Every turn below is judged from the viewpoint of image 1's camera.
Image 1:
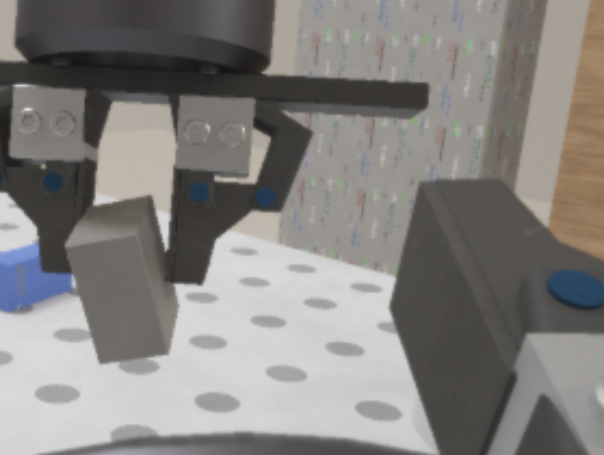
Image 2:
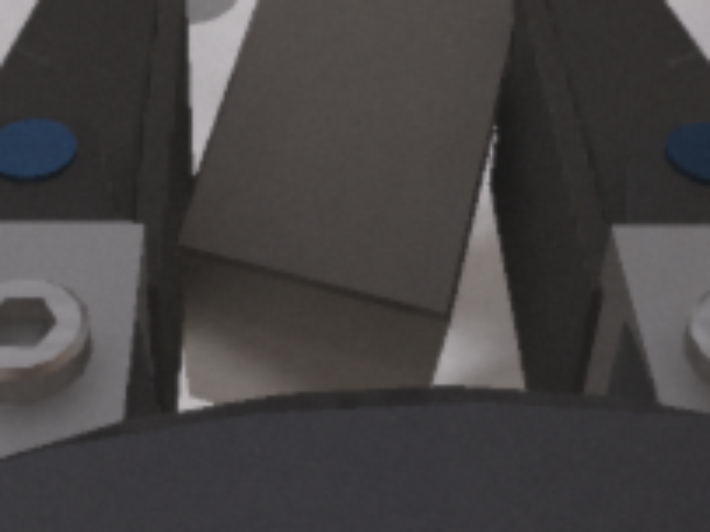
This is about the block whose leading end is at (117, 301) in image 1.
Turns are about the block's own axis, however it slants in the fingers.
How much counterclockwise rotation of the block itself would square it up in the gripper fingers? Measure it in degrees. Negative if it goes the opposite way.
-15.5
